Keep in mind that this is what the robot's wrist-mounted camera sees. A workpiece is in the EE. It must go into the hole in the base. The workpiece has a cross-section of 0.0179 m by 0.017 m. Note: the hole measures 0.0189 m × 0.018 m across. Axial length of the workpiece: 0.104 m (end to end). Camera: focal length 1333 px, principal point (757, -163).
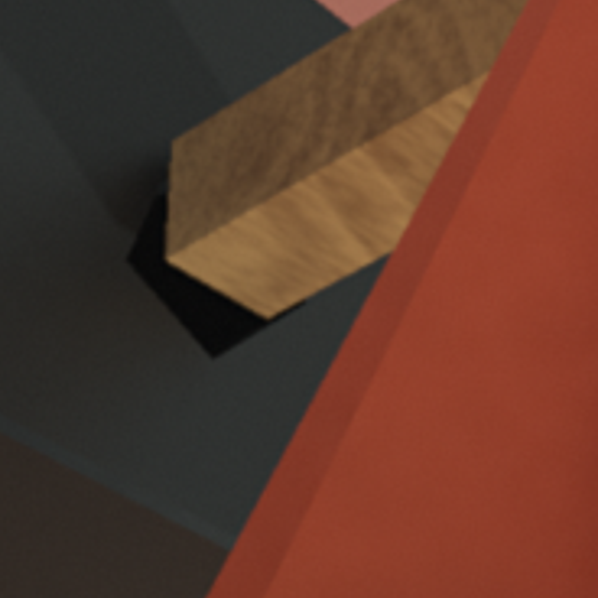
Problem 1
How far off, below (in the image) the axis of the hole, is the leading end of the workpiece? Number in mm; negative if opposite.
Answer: -1.9
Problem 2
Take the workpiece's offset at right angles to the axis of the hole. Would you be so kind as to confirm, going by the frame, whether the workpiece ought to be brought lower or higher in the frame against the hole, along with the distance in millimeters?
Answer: Lower, 1.9 mm
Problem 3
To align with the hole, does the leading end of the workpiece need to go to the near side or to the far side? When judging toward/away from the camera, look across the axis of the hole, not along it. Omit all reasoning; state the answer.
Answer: near side
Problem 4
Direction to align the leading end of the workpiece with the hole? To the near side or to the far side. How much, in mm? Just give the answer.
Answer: near side, 1.6 mm
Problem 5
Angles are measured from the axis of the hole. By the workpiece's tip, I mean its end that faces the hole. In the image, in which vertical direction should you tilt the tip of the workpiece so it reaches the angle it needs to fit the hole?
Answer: Up
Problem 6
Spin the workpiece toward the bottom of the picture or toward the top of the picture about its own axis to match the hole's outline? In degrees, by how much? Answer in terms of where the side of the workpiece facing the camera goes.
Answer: up, 20°
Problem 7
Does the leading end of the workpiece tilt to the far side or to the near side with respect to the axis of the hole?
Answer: near side
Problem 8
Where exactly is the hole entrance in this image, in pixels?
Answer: (223, 249)
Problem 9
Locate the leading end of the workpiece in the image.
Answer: (242, 216)
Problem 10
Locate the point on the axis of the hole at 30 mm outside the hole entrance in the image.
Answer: (460, 125)
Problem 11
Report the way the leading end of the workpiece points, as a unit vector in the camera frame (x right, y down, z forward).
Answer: [-0.80, 0.49, 0.34]
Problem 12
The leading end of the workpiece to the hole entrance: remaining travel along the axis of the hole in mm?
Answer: 2.1 mm
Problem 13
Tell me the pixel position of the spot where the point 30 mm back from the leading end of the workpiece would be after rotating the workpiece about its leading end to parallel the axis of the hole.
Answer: (478, 89)
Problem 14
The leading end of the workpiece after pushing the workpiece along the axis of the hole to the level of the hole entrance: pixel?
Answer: (227, 224)
